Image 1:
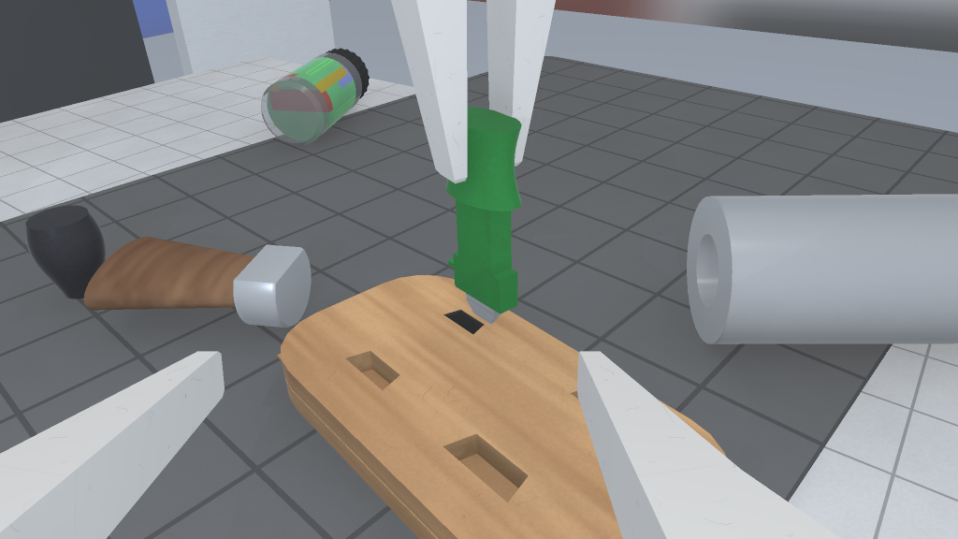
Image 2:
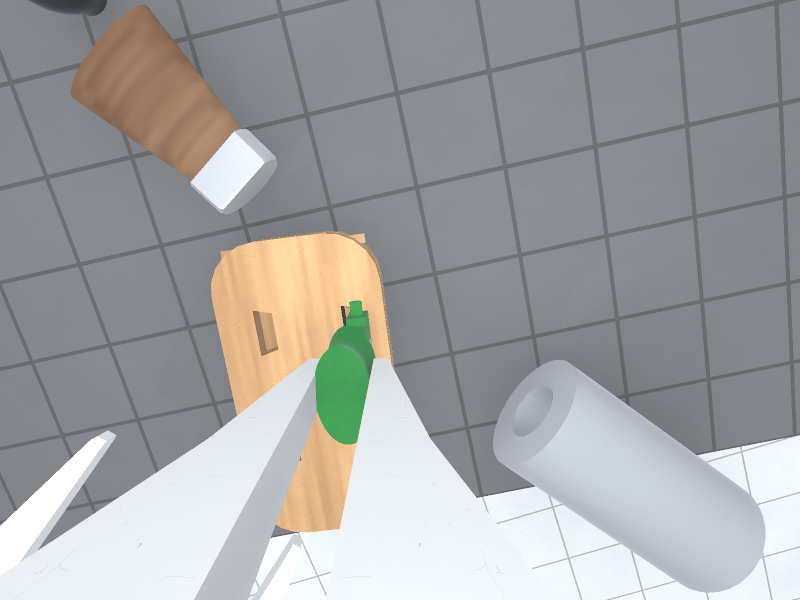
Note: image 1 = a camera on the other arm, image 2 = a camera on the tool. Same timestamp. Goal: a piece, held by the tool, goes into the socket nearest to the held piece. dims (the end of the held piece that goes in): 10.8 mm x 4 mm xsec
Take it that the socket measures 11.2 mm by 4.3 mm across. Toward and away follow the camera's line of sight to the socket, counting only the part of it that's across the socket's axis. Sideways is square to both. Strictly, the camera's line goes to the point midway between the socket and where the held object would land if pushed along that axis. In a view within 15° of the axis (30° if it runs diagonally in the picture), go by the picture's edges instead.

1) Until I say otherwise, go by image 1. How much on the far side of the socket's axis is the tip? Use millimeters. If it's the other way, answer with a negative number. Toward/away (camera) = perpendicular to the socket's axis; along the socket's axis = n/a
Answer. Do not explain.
-0.4
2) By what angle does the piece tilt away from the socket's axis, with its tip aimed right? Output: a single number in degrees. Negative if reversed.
0
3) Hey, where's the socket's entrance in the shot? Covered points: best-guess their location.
x=465, y=320
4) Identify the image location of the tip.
x=486, y=316
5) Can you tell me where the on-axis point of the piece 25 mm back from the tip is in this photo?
x=483, y=229
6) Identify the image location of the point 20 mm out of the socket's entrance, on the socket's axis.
x=462, y=253
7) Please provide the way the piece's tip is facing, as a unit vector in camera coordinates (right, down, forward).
[0.03, 0.87, 0.50]
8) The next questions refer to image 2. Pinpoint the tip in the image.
x=363, y=333
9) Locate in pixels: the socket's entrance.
x=350, y=322
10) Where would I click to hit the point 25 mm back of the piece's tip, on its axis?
x=356, y=357
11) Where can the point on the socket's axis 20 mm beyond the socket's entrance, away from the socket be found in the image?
x=342, y=340
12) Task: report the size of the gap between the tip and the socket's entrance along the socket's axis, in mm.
1.3
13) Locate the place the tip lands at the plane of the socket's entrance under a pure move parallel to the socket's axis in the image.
x=363, y=332
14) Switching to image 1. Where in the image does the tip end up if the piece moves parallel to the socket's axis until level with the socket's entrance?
x=486, y=320
